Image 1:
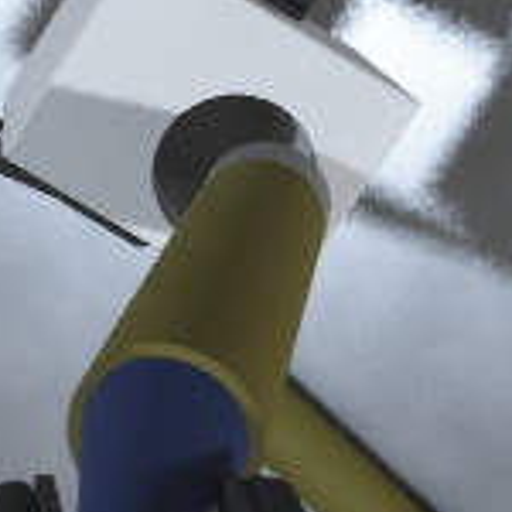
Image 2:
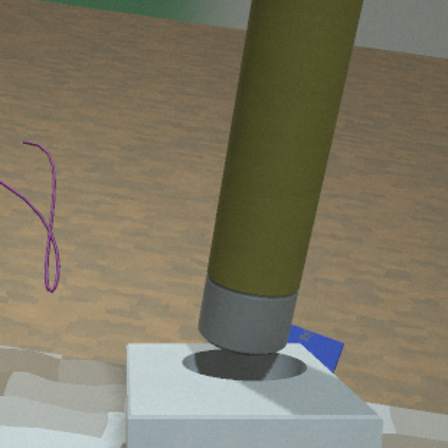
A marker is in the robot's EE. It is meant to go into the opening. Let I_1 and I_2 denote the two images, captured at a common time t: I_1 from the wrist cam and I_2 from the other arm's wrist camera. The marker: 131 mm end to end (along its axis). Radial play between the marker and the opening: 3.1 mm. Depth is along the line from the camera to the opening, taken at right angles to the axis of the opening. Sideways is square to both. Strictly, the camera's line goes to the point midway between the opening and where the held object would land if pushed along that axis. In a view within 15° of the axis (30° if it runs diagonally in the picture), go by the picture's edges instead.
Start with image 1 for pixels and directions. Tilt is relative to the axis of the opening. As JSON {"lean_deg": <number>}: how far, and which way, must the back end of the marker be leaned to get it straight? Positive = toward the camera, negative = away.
{"lean_deg": -8}

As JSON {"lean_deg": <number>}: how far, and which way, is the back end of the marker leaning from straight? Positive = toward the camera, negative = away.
{"lean_deg": 8}

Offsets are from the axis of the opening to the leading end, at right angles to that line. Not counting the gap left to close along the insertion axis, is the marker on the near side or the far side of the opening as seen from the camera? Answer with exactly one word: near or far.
far

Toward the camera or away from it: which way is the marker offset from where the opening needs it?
Away

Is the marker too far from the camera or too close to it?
Too far from the camera, by 4.9 mm.

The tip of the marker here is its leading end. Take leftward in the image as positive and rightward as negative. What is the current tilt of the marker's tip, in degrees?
-11°

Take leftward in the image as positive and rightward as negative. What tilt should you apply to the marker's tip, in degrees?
11°

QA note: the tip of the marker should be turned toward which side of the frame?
Left

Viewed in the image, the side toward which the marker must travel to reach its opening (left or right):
Left
